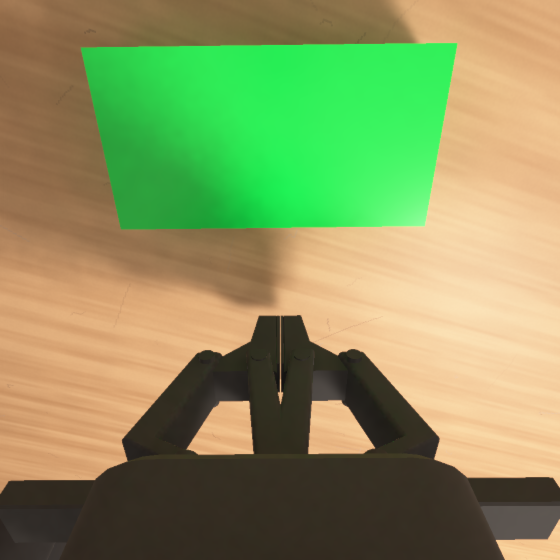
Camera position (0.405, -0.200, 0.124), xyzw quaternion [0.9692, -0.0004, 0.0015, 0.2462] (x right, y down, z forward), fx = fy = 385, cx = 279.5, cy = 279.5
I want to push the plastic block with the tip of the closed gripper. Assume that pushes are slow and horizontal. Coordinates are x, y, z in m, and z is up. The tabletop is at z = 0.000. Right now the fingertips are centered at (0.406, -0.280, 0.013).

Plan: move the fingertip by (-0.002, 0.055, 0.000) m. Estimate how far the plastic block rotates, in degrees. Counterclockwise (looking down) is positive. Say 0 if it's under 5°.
0

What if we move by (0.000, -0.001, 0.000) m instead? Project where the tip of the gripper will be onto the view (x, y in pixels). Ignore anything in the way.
(280, 331)
